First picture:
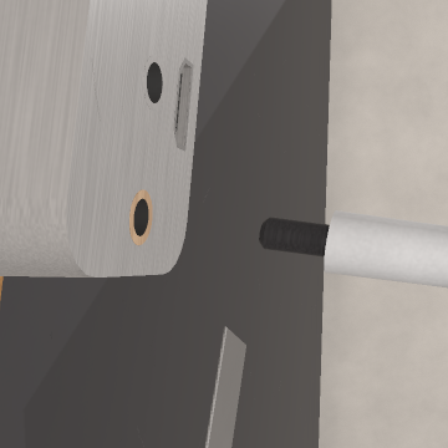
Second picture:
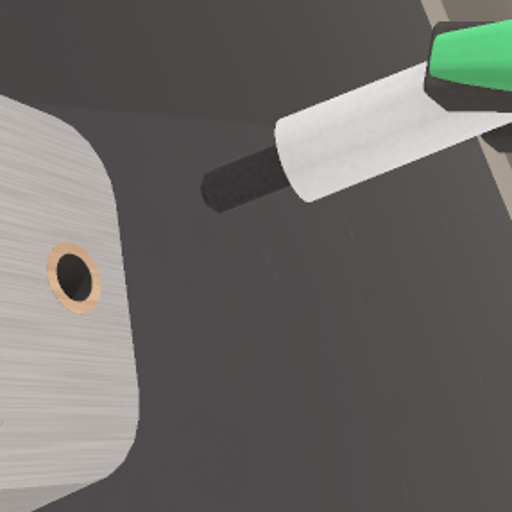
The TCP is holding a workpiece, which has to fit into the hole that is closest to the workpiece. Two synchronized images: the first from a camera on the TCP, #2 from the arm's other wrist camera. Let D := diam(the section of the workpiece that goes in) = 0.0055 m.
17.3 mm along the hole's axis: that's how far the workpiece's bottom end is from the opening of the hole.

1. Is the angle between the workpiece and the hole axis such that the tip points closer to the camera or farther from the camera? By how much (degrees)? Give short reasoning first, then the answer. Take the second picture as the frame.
If it were straight, the workpiece would be seen about 63° from end-on
It's seen about 68° from end-on
Its back end leans 68 - 63 = 5° farther from the camera, so its tip points closer to the camera
Answer: Closer, 5 deg

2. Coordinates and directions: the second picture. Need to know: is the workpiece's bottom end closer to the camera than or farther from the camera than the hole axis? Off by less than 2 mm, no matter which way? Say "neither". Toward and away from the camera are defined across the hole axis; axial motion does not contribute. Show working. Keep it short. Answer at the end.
The second picture: tip at (208, 194), hole at (74, 277)
The first picture: tip at (262, 232), hole at (141, 217)
Let g be the gap along the axis, d the offset away from the second picture's camera, and s the offset downward in the second picture
s ≈ -2.1 mm
In the second picture it looks 15.8 mm out along the axis: 0.82 g + 0.57 d + 0.01 s = 15.8
In the first picture it looks 1.8 mm across the axis (down is positive): 0.92 d + 0.39 s = 1.8
Solving: g = 17.3 mm, d = 2.8 mm
Answer: Farther
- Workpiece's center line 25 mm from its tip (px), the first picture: (414, 252)
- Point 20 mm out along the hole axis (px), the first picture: (277, 222)
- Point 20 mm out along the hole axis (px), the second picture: (225, 206)
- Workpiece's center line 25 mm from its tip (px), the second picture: (404, 116)
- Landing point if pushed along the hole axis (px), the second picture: (81, 254)
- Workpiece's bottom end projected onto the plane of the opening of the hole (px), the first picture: (148, 228)
